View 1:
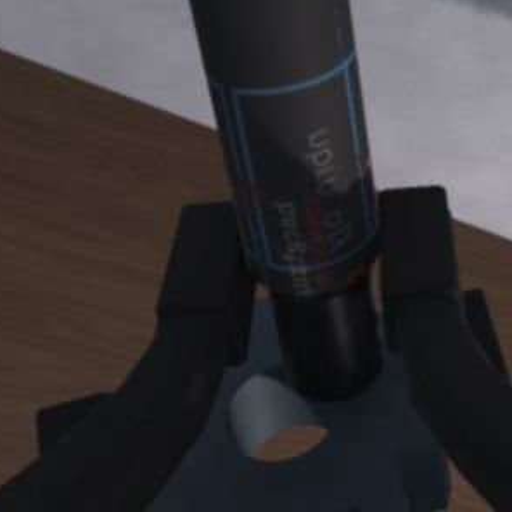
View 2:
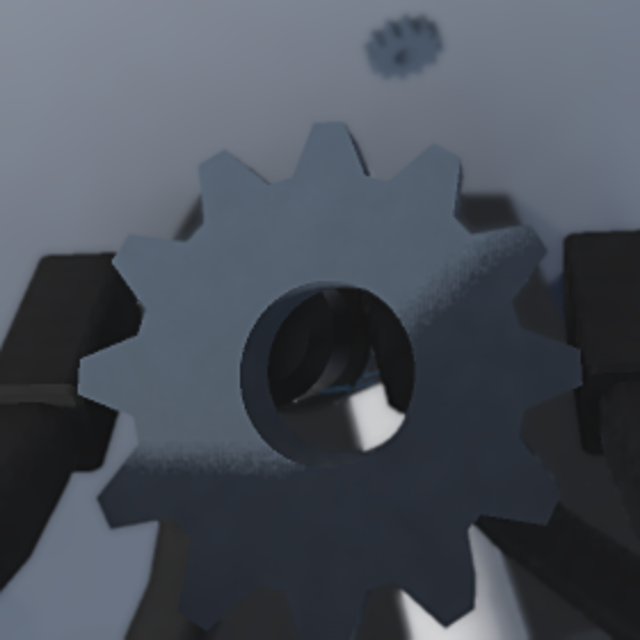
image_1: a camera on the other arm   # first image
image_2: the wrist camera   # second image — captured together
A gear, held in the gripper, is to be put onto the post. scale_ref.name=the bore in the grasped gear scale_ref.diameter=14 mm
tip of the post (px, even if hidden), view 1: (336, 371)
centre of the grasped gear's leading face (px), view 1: (282, 409)
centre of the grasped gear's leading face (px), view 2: (345, 368)
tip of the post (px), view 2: (261, 334)
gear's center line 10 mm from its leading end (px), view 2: (329, 371)
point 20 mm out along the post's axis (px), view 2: (208, 333)
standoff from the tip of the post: 0.2 mm
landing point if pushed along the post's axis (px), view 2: (345, 368)
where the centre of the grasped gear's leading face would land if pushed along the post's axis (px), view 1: (282, 408)
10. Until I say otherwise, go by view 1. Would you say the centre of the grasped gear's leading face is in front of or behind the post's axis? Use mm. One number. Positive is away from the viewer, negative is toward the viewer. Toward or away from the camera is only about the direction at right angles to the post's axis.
-3.3
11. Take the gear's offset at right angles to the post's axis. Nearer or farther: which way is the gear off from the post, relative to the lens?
Nearer
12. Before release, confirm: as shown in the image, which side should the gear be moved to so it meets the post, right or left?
Right
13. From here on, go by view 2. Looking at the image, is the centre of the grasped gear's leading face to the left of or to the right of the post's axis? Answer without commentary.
right
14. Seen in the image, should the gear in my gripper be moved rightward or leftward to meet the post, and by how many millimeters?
Leftward, 7.7 mm
